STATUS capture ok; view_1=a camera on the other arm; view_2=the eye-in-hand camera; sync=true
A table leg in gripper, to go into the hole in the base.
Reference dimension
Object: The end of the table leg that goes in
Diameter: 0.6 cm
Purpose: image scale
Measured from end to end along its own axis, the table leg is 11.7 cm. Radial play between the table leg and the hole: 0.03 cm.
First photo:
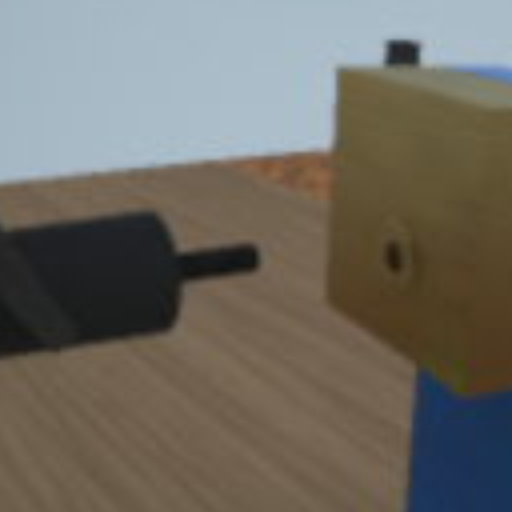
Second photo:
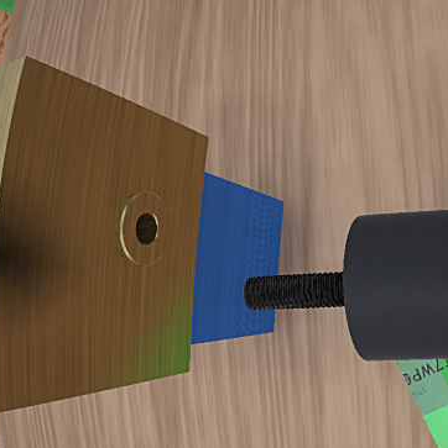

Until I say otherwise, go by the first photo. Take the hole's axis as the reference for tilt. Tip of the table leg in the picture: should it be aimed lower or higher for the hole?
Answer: lower
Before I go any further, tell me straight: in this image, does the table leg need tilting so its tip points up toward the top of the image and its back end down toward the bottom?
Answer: No
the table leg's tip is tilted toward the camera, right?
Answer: no
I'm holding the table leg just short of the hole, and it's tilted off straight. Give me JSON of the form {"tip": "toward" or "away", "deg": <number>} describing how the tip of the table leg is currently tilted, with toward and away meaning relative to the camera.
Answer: {"tip": "away", "deg": 6.7}
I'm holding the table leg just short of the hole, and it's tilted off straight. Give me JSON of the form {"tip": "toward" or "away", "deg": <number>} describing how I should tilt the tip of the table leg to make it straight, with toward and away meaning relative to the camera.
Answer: {"tip": "toward", "deg": 6.7}
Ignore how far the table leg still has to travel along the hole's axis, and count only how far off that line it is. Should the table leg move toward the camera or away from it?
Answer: toward
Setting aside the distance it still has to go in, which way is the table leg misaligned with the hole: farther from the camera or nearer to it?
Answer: Farther
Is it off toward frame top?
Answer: Yes
